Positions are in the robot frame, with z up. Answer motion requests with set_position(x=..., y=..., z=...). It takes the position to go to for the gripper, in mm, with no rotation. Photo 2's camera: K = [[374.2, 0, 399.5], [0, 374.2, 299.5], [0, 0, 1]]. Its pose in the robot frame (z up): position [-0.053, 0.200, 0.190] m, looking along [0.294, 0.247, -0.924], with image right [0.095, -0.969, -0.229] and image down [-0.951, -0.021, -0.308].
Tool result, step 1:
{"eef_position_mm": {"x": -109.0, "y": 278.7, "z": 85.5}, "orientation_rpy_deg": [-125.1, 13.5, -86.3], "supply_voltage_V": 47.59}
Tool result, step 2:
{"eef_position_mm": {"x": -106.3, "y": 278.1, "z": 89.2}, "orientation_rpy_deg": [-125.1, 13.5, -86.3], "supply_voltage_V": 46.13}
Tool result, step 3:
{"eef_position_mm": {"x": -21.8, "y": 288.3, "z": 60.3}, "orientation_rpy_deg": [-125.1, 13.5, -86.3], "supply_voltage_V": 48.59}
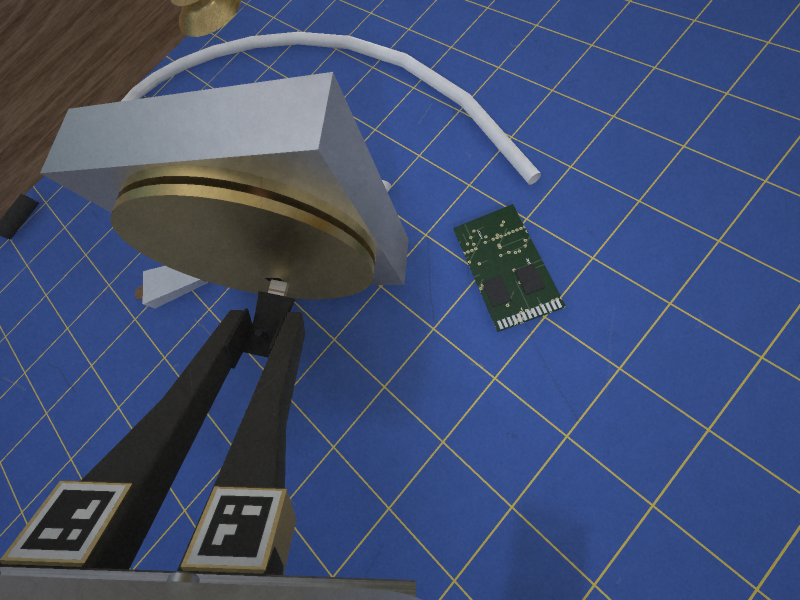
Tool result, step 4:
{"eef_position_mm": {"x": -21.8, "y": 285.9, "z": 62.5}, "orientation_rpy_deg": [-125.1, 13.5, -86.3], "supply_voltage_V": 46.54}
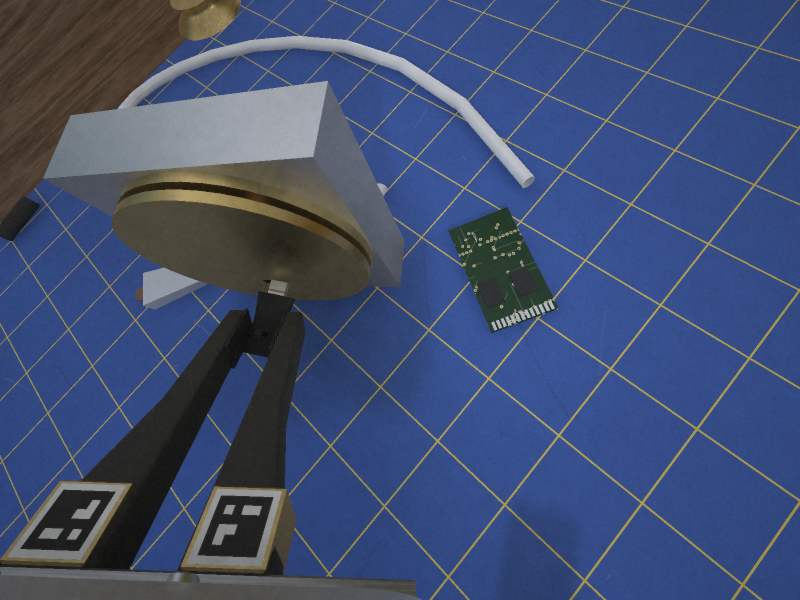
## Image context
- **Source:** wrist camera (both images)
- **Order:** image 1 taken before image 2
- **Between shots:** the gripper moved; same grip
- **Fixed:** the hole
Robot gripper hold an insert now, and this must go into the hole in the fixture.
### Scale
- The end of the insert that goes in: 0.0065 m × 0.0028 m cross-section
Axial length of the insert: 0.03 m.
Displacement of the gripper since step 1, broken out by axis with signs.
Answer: {"x": 87.2, "y": 7.2, "z": -23.0}
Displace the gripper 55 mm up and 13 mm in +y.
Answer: set_position(x=-21.8, y=298.9, z=117.5)
